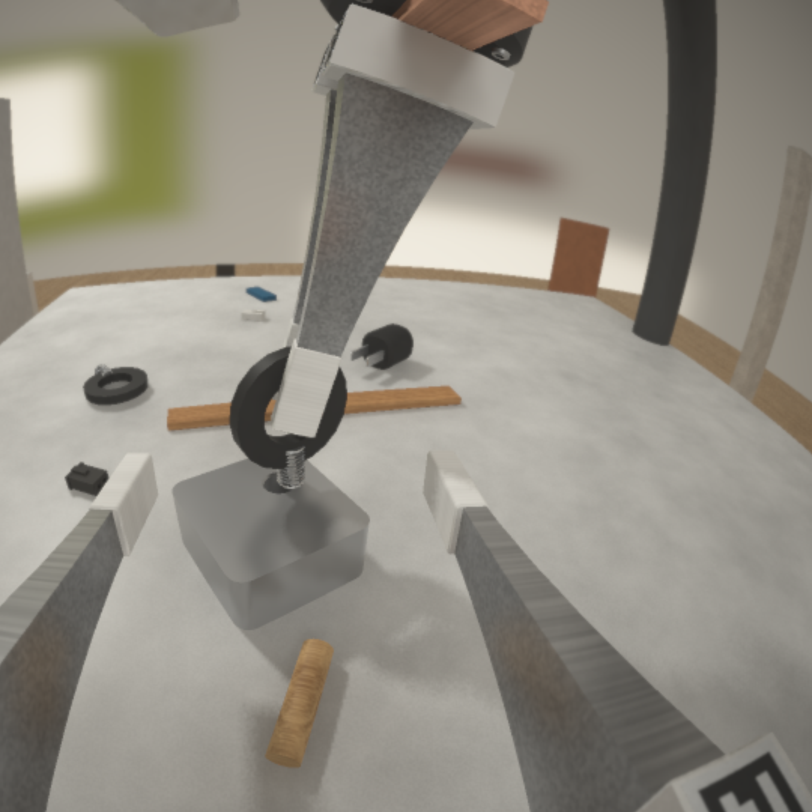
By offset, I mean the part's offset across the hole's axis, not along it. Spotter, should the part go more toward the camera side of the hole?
No
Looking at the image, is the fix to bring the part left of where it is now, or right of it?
The fix is to bring it left.
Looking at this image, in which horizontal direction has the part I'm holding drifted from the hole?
To the right.
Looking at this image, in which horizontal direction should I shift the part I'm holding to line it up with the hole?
To the left.
